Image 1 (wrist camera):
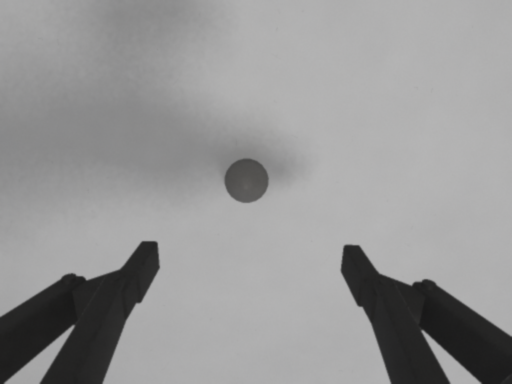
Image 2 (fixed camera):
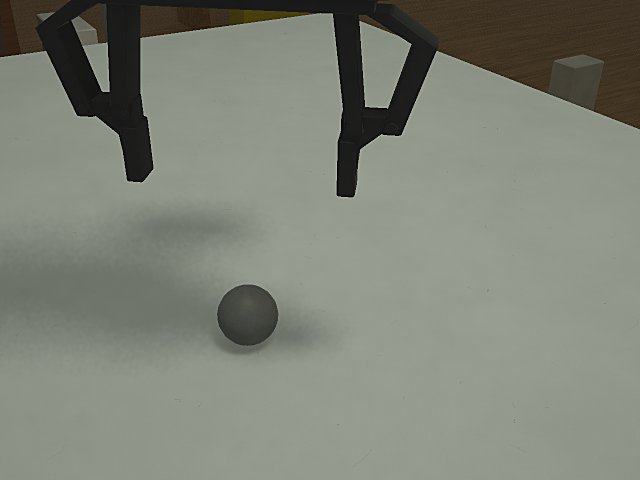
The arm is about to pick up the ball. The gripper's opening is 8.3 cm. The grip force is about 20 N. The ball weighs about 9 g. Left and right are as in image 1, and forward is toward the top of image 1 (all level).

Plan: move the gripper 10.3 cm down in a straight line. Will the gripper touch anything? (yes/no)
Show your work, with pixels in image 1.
Path of the gripper's tip: [250, 256] to [252, 189]
Height above the table: 9.6 cm to -0.6 cm
After 9.7 cm, a finger hits the table at [187, 182].
Answer: yes
